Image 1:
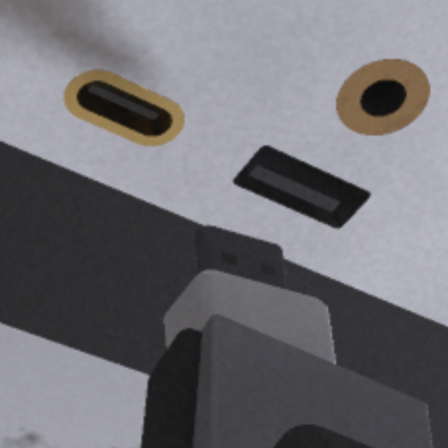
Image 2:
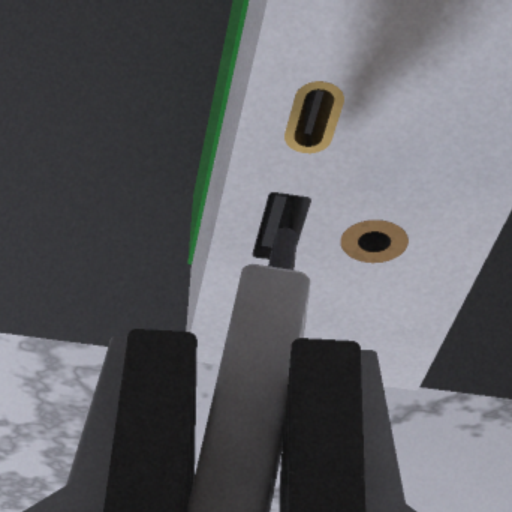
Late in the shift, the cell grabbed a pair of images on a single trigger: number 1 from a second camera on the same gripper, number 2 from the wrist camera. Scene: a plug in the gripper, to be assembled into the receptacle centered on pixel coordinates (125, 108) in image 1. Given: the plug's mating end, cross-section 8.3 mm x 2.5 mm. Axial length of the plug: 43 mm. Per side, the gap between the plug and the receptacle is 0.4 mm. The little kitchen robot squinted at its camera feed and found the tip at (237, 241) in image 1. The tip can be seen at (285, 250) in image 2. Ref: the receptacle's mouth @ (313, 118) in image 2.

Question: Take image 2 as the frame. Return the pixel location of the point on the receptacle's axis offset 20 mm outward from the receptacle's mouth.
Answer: (310, 266)
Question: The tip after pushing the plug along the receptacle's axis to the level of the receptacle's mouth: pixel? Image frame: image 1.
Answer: (218, 160)
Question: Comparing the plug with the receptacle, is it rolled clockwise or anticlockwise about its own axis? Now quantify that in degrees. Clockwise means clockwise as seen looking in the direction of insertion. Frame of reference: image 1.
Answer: Anticlockwise, 7.7 deg
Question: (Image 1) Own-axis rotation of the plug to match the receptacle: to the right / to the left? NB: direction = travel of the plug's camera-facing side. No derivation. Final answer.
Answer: Right
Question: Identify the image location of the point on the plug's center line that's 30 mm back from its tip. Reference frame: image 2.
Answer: (236, 482)
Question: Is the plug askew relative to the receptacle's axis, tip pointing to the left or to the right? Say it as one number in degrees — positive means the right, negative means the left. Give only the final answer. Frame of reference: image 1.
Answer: 4.9
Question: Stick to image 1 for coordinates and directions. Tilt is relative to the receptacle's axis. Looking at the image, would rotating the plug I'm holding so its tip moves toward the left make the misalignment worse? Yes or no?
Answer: No
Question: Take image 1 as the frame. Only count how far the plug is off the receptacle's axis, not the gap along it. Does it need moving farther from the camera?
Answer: No.
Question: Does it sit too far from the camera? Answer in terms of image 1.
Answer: Yes.
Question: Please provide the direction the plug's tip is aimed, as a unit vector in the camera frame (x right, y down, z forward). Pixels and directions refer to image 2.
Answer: [0.17, -0.85, 0.50]
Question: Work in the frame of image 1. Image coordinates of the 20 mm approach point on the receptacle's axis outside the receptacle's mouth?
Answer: (157, 278)
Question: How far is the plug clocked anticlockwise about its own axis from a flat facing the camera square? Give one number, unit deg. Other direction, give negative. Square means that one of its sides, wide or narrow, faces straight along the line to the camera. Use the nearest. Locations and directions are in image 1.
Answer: -33.1
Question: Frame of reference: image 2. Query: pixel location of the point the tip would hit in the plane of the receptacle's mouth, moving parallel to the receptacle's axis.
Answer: (287, 179)
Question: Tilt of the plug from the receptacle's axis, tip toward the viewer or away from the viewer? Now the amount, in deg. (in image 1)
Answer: Toward, 6.0 deg
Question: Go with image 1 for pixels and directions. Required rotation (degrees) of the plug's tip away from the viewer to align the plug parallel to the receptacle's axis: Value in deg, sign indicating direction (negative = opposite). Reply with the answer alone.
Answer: 6.0
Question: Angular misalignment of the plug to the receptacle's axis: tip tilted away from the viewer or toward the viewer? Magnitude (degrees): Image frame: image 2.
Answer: Away, 0.9 deg
